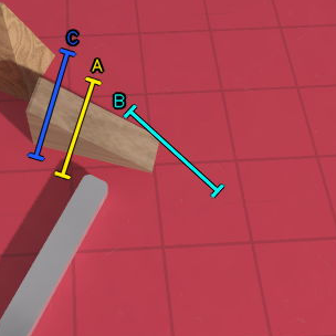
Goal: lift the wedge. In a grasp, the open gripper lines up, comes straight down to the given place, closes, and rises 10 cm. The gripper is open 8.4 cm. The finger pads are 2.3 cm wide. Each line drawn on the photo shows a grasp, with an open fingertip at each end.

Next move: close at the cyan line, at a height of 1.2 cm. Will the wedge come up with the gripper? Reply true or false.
false
